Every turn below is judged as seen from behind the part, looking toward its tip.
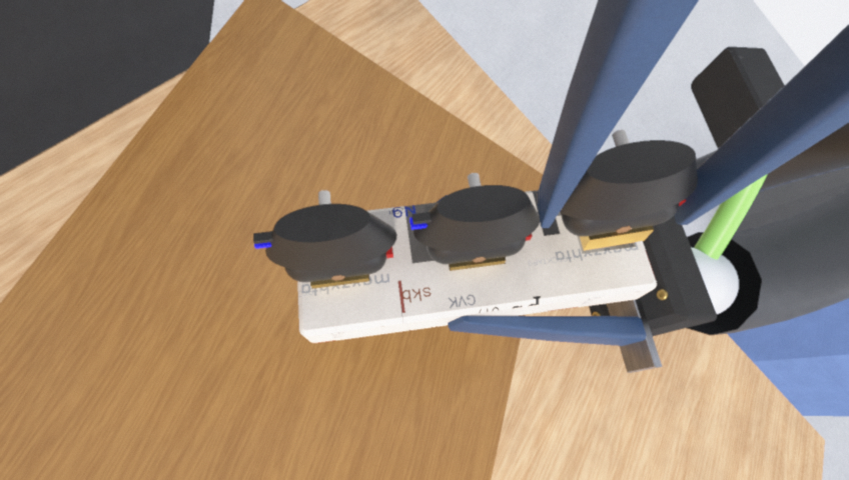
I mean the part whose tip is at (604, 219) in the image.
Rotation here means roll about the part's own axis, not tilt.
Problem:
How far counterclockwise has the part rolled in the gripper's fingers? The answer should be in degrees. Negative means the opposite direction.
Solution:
6.2
